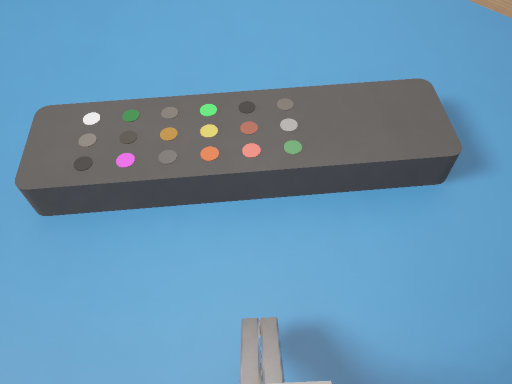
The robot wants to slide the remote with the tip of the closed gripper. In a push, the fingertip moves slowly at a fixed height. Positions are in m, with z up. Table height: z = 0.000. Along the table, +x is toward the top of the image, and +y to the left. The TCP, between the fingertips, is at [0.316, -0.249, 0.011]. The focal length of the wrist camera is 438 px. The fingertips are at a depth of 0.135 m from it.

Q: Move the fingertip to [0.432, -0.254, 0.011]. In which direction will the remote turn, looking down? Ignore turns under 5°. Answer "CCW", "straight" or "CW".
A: CCW

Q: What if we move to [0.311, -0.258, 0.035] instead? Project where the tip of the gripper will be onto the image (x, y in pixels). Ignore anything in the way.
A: [294, 314]

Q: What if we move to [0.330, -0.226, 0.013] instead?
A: [187, 283]
